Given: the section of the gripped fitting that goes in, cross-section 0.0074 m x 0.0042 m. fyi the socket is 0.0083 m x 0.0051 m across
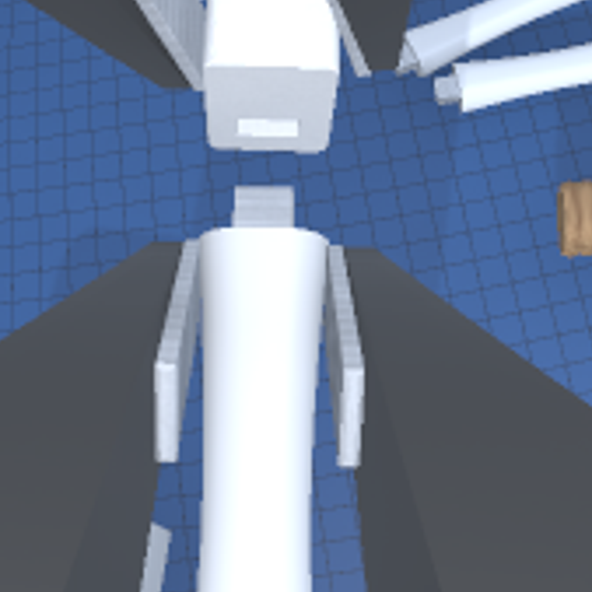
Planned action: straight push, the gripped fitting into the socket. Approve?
No. Turn the gripped fitting 4 deg clockwise, as seen from its tail end. Then slide it straight in.
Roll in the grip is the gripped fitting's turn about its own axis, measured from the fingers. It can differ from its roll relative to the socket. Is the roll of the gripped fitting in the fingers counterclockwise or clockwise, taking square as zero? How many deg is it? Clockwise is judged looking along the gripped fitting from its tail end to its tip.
Unclear from this view: somewhere between 9 deg clockwise and 19 deg counterclockwise. A closer look or another angle would help.
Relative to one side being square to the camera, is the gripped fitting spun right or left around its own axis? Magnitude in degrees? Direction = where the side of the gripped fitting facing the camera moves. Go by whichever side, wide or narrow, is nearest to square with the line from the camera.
Hard to tell from this view: somewhere between 11 deg left and 18 deg right. A closer look or another angle would help.
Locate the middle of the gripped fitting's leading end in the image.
(264, 193)
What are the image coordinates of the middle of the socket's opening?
(266, 128)
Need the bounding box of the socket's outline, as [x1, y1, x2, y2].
[235, 118, 298, 137]
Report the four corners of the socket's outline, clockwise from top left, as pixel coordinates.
(235, 118), (298, 120), (297, 137), (235, 135)
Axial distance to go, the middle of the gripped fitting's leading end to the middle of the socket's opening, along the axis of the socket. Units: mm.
9.3 mm
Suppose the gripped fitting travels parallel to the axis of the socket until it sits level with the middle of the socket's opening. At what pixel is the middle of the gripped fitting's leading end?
(266, 128)
